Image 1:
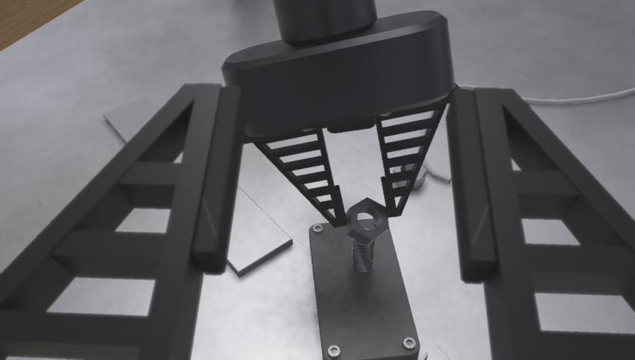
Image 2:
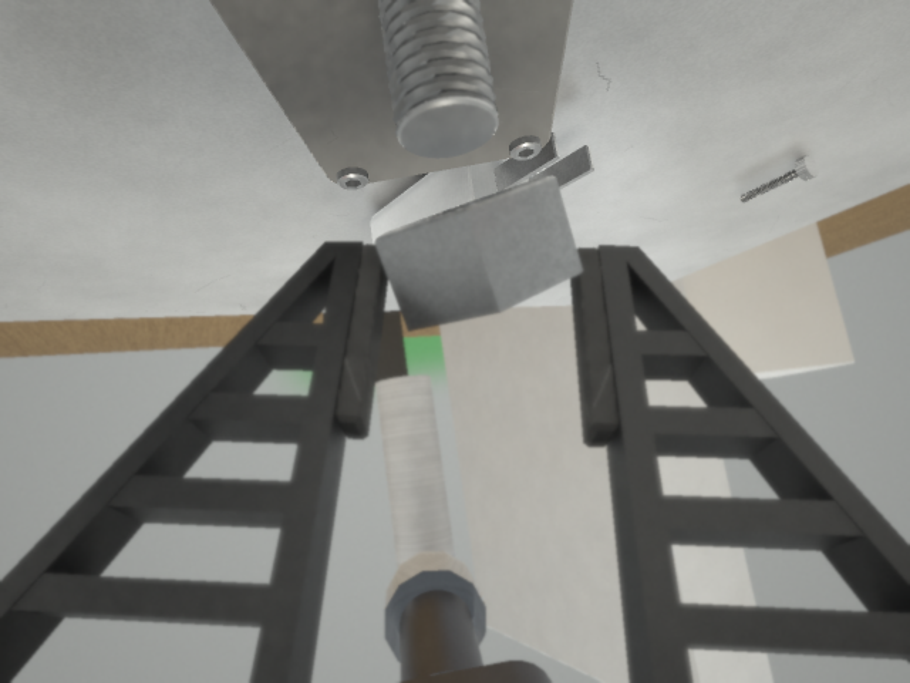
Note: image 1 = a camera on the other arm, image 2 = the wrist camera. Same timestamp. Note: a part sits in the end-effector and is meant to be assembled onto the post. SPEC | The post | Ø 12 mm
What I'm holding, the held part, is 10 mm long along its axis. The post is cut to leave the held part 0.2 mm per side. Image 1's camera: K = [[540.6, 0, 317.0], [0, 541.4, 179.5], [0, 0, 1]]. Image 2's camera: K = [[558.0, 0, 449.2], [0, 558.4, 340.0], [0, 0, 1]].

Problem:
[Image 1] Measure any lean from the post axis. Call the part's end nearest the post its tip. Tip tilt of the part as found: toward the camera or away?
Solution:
As found, the tip is tilted 22.8° away from the camera.
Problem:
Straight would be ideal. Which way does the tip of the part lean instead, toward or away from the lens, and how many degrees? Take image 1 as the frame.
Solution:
Away from the lens, 22.8°
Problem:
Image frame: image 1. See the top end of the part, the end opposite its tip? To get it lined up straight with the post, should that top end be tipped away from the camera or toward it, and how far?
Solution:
Away from the camera, 22.8 degrees.
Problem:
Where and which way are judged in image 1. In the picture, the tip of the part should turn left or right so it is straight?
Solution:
right
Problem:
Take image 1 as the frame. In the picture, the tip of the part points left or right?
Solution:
left
